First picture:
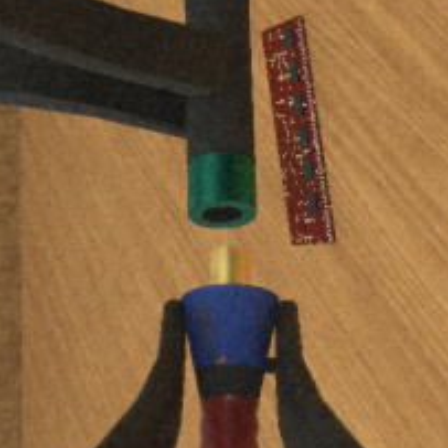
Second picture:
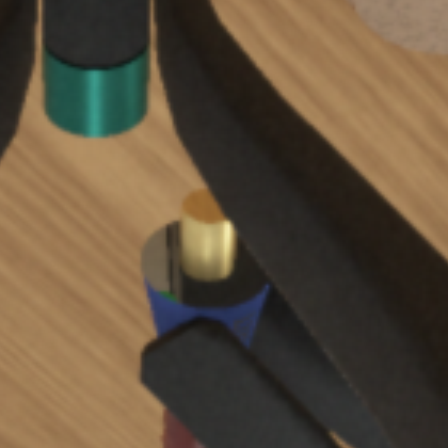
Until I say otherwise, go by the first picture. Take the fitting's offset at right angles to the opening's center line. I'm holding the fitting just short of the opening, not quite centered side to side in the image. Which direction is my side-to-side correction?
Leftward.
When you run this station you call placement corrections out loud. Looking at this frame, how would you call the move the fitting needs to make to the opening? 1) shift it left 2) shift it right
1
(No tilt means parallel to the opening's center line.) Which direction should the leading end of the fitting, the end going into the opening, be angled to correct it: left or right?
left
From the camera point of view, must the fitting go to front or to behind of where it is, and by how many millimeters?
To behind, 12.2 mm
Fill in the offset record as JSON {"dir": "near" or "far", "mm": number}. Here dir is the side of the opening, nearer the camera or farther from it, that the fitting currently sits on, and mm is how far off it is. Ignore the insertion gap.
{"dir": "near", "mm": 12.2}
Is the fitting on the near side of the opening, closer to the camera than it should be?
Yes
